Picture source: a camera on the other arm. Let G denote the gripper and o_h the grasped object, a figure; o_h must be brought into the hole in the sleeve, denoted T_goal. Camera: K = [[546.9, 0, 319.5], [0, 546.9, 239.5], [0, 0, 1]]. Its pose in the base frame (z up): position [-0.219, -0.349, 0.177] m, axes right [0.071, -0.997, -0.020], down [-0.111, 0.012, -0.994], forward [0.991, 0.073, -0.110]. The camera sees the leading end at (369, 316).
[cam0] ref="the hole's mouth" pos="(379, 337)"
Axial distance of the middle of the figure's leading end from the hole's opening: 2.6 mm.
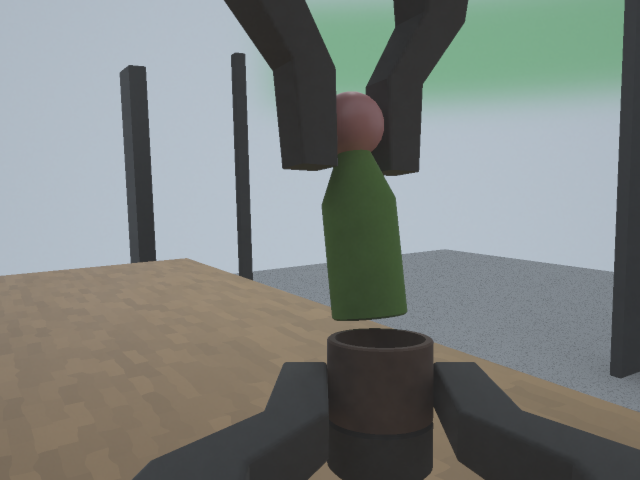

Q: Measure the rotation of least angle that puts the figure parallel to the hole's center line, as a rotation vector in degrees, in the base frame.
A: [6, -5, -1]
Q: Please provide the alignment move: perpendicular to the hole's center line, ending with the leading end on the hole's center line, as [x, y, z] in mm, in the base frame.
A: [-11.7, -2.0, 1.0]
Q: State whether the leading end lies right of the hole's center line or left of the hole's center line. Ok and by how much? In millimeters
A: Left, 2.3 mm
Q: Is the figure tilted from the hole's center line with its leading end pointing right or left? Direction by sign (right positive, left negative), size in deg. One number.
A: 6
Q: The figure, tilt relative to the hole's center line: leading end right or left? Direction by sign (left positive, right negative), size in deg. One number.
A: -6
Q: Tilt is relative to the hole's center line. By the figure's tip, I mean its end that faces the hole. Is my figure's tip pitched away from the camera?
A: No.
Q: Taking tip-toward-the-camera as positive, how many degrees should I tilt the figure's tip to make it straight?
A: -4 degrees
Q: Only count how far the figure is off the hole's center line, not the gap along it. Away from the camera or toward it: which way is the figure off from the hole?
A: away
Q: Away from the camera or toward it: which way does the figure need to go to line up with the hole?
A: toward
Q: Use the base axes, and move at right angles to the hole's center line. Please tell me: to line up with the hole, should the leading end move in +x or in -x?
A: -x
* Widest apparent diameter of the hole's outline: 91 px
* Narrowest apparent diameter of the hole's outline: 19 px
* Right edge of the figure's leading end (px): (405, 313)
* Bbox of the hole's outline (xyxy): [334, 329, 425, 347]
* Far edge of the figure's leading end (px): (370, 313)
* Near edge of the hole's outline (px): (380, 347)
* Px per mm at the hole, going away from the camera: 0.9
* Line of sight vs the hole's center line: 78°
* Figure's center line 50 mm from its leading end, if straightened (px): (370, 106)
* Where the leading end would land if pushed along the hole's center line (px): (369, 327)
